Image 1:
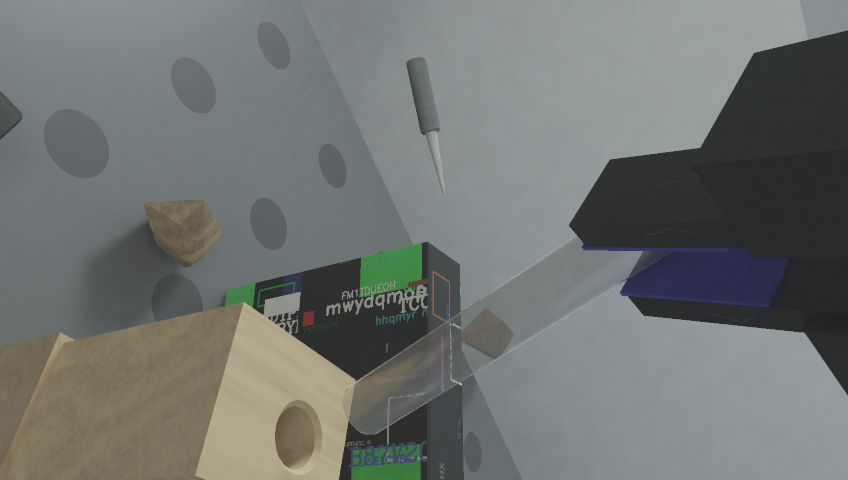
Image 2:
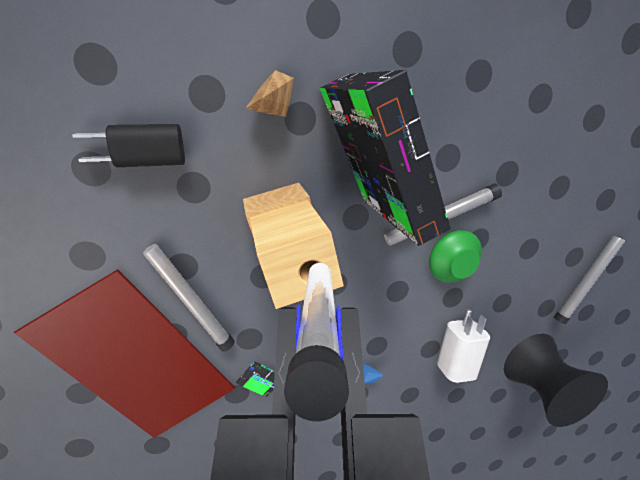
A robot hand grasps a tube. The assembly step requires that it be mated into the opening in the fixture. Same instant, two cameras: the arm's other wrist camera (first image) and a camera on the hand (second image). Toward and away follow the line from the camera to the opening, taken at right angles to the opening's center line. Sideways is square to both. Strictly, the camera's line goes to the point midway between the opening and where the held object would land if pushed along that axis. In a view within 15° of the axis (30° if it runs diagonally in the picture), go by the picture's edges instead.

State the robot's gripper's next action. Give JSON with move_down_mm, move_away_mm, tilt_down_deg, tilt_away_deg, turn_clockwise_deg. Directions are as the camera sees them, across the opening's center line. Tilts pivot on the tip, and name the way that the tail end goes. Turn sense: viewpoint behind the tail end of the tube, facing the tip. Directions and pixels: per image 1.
{"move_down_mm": 3.3, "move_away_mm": -4.0, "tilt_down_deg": 21, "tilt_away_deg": 2, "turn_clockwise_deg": 0}

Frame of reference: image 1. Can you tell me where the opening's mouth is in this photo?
[299, 437]

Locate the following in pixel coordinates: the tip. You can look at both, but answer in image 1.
[359, 411]

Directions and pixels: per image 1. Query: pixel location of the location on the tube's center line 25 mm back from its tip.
[464, 344]

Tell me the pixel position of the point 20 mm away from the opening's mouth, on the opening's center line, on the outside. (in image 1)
[390, 427]

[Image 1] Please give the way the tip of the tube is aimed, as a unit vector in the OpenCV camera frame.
[-0.75, 0.55, 0.37]

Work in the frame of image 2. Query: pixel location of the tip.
[319, 273]

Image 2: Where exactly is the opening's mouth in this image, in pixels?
[311, 272]

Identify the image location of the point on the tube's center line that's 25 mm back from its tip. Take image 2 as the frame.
[319, 289]

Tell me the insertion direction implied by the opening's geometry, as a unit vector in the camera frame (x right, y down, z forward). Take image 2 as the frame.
[-0.24, -0.39, 0.89]

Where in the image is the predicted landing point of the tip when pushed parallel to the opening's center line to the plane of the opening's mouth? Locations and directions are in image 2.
[314, 262]

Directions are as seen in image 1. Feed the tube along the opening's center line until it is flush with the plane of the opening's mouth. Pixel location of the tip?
[312, 417]

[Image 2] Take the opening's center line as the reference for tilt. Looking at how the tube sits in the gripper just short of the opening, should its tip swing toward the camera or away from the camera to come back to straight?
Its tip should swing 20° toward the camera.

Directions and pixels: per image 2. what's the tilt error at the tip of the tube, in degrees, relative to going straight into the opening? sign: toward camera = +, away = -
-20°
